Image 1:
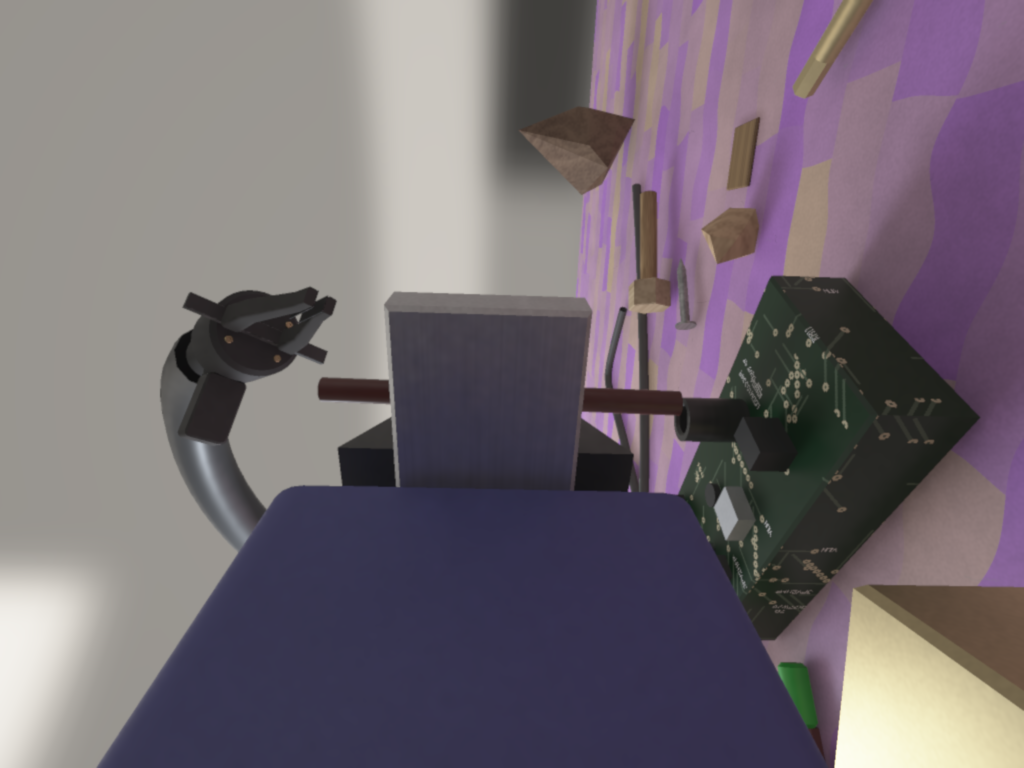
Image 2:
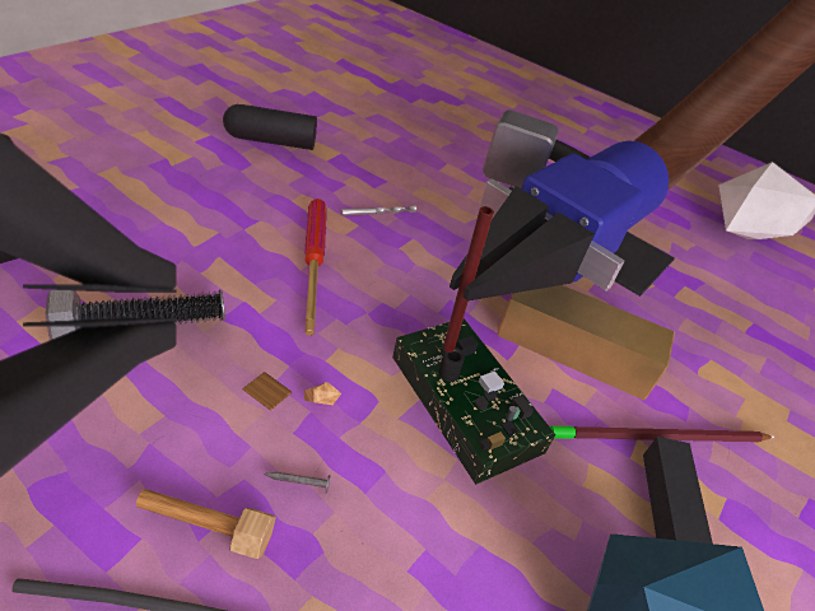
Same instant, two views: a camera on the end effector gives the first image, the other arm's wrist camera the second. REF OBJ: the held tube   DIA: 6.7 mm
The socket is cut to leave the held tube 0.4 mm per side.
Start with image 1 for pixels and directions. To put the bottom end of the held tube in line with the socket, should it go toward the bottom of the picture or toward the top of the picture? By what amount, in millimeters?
down, 4.3 mm

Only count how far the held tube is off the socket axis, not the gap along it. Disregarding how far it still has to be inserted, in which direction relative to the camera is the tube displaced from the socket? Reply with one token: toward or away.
toward

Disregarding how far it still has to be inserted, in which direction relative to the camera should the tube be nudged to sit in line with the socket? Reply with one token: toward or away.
away

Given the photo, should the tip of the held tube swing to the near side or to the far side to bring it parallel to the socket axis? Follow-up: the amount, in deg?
far side, 2 degrees

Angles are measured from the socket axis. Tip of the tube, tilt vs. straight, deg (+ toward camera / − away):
2°
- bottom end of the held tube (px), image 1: x=678, y=403
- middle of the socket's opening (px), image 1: x=681, y=419
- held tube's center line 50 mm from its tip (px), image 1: x=493, y=396
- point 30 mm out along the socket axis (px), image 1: x=572, y=416
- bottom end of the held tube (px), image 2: x=448, y=348
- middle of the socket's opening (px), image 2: x=454, y=355
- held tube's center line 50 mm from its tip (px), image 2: x=466, y=284
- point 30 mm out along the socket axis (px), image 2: x=466, y=317
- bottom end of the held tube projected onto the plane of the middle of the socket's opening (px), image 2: x=448, y=349
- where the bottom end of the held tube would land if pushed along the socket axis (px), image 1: x=684, y=403
